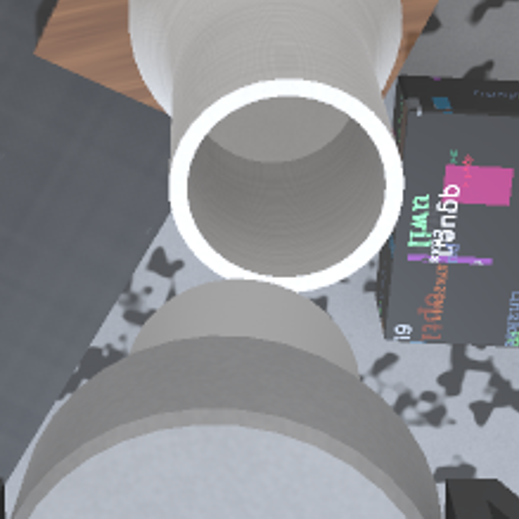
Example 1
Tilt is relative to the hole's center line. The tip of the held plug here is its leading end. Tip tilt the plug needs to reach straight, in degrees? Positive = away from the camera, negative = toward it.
-5°

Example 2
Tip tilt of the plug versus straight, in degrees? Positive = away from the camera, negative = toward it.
+5°

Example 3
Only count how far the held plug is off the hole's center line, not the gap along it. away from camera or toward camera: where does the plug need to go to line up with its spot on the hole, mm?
away from camera, 4.4 mm

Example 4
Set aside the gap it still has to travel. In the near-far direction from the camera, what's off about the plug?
It's too near the camera.

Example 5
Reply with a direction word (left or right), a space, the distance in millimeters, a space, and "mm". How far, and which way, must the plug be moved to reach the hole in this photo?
right 8.1 mm

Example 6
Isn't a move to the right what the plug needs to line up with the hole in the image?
Yes

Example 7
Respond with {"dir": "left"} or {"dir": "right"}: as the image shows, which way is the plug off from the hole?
{"dir": "left"}

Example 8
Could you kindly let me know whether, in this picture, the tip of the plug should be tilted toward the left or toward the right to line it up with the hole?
The tip should be tilted toward the left.

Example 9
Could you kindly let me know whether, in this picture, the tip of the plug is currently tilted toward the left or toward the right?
The tip is tilted toward the right.

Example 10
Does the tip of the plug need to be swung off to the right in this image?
No.
